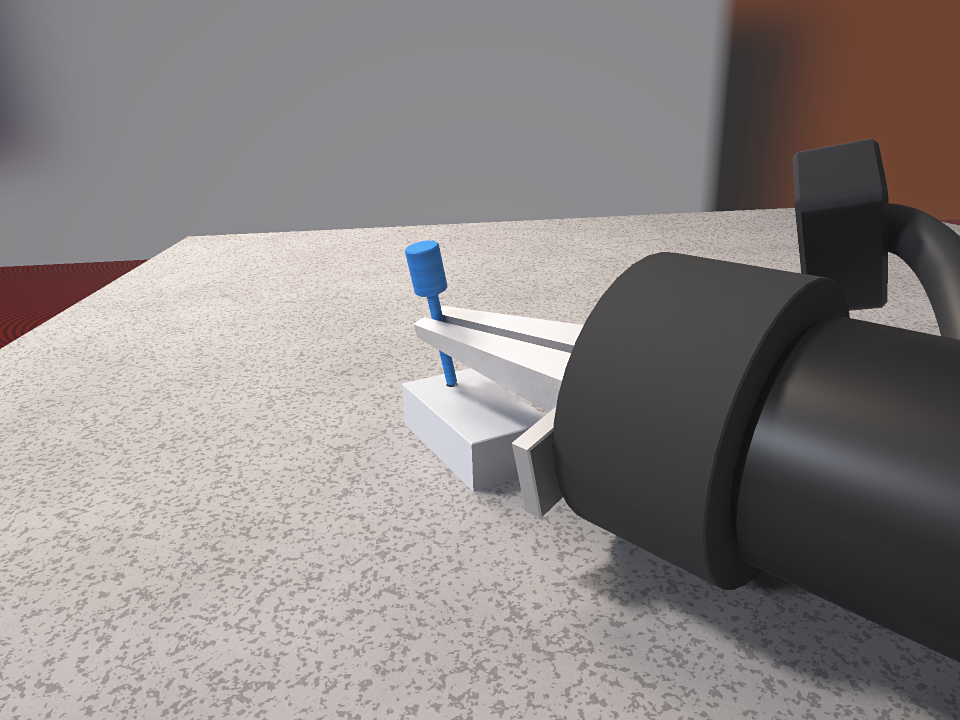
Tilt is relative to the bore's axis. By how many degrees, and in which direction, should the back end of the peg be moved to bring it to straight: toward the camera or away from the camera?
7°, away from the camera
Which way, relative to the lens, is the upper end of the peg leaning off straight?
Toward the lens
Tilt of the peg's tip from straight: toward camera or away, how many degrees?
Away, 7°
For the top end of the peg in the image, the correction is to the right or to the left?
right
